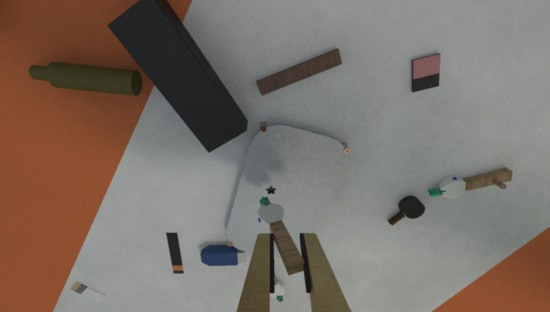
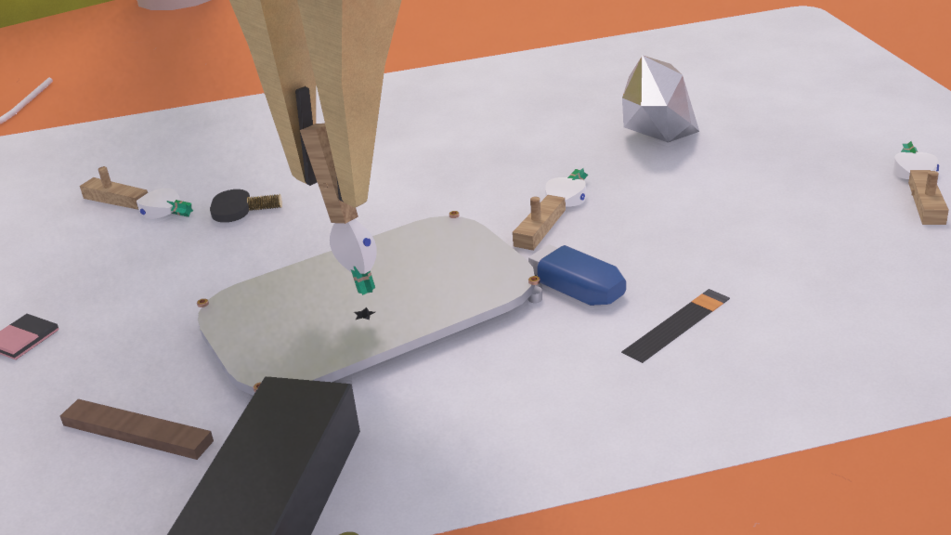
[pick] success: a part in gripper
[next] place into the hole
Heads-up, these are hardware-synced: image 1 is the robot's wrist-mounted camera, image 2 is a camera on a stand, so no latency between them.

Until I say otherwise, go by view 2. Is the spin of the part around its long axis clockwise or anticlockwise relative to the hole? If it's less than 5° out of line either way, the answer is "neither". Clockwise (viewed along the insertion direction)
anticlockwise
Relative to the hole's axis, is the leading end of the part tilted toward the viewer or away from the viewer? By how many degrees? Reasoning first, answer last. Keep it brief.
If it were straight, the part would be seen about 57° from end-on
It's seen about 71° from end-on
Its tail end leans 71 - 57 = 14° away from the viewer, so its leading end points toward the viewer
=> toward, 14°
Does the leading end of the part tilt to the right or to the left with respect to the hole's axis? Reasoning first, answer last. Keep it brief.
Leading end at (367, 291)
50 mm back along its center line: (321, 145)
If it were straight, that would be at (345, 153)
The difference has a component of 22.2 px to the left
At about 3.29 px/mm, that's 22.2 / 3.29 = 6.7 mm
Its tail end leans asin(6.7 / 50) = 8° that way, so its leading end points to the right
=> right
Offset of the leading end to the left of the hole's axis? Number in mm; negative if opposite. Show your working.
Leading end at (367, 291), hole at (364, 314)
Gap along the axis ≈ 12.0 mm
Pushed straight in, it lands at (372, 321)
Its miss has a component of 6.6 px to the right
Scale that way ≈ 3.02 px/mm
Offset = 6.6 / 3.02 = 2.2 mm
=> -2.2
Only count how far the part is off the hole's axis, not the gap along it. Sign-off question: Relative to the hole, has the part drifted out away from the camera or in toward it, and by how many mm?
In toward the camera, 5.1 mm
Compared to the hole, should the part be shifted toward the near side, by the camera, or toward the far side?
Toward the far side, 5.1 mm.
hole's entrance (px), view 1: (271, 190)
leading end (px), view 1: (263, 199)
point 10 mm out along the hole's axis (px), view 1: (271, 198)
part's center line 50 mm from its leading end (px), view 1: (291, 258)
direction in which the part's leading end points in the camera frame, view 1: [-0.31, -0.46, 0.83]
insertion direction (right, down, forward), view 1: [-0.04, -0.45, 0.89]
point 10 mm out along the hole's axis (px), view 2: (360, 289)
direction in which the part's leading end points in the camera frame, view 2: [0.25, 0.91, 0.32]
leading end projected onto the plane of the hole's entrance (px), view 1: (263, 189)
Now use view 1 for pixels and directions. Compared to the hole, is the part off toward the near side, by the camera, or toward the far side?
Toward the near side, 1.3 mm.
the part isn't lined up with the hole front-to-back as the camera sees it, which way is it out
forward, toward the camera
